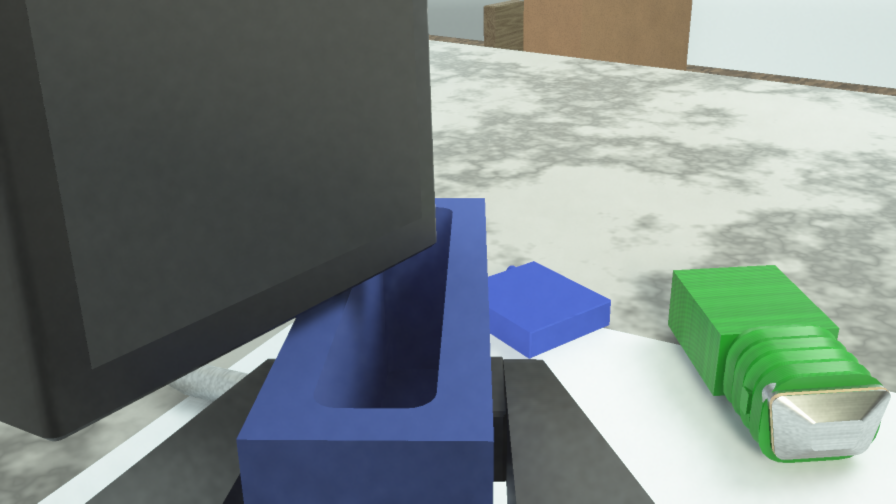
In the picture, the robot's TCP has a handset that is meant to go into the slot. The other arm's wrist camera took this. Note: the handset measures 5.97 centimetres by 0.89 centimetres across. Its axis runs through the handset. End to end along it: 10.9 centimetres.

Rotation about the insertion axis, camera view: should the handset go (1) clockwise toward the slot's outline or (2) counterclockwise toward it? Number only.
2
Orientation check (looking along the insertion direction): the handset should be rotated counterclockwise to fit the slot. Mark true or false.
True
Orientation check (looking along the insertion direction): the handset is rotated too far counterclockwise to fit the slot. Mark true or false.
False
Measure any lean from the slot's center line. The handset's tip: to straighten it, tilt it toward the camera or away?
Away, by 3°.
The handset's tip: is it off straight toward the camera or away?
Toward, by 3°.
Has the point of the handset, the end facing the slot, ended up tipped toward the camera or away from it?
Toward the camera
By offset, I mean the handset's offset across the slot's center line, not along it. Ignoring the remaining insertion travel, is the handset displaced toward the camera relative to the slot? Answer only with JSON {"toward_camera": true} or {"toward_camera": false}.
{"toward_camera": true}
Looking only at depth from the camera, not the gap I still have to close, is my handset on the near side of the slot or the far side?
It's on the near side.
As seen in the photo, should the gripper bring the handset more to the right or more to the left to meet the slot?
It should bring it more to the right.
